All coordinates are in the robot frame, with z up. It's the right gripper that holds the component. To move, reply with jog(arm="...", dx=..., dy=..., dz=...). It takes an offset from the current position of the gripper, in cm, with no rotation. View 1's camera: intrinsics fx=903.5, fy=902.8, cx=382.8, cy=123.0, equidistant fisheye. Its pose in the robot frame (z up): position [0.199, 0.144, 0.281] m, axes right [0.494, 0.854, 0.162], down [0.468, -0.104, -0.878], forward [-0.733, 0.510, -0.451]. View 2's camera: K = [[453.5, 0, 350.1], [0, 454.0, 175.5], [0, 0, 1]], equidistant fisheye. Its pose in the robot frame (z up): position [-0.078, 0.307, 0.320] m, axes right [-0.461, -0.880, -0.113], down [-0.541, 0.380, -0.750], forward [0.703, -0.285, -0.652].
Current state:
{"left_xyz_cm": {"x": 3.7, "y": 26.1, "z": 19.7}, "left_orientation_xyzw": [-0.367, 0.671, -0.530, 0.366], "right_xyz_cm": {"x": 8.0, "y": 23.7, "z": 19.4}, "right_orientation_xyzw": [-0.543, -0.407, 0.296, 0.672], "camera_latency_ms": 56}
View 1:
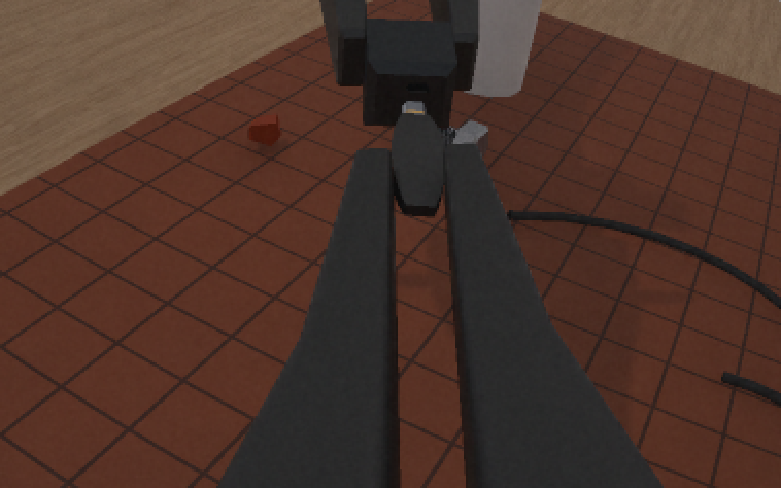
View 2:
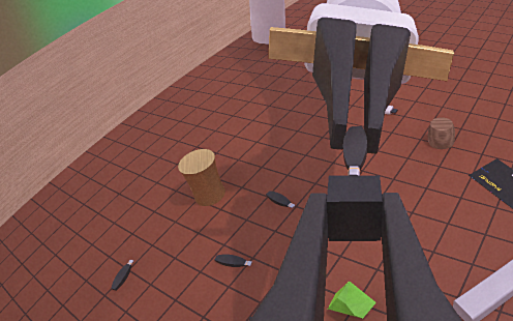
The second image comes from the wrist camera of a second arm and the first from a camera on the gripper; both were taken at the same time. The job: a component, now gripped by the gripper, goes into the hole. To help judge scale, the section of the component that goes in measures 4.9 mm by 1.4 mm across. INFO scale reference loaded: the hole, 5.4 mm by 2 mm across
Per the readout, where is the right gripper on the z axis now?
19.4 cm
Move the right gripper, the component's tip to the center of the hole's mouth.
jog(arm="right", dx=-0.5, dy=0.4, dz=0.1)
